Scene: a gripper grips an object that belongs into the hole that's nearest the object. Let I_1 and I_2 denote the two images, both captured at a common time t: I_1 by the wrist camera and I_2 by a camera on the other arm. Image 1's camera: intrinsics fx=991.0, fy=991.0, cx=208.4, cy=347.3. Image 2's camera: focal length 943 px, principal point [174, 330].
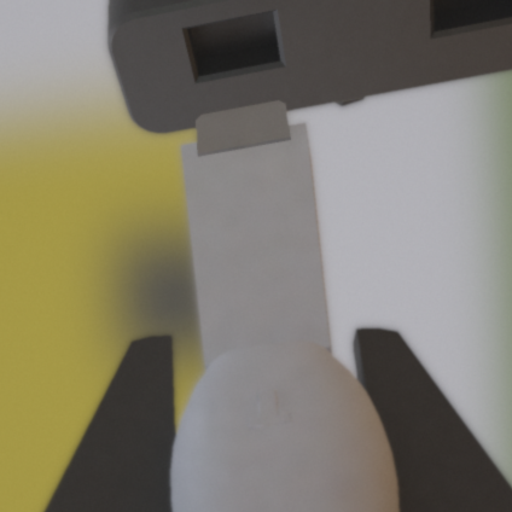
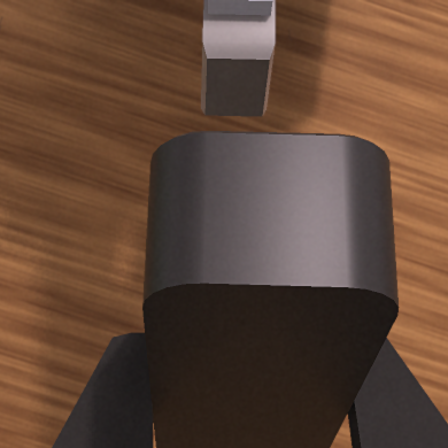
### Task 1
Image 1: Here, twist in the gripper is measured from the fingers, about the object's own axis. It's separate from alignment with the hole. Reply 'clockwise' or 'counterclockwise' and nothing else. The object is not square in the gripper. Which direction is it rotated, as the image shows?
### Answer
counterclockwise
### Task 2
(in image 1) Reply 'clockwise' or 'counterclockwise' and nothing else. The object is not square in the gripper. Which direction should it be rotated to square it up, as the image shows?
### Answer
clockwise
